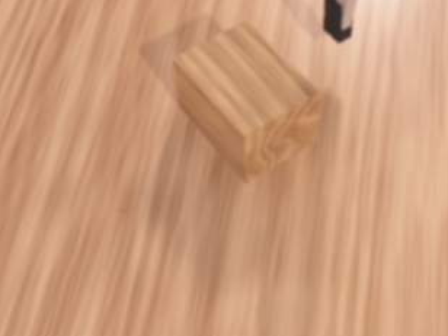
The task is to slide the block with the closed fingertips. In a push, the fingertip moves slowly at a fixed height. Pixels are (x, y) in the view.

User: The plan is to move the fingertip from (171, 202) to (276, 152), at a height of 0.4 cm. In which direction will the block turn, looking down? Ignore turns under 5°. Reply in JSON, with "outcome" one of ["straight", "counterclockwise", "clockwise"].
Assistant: {"outcome": "counterclockwise"}
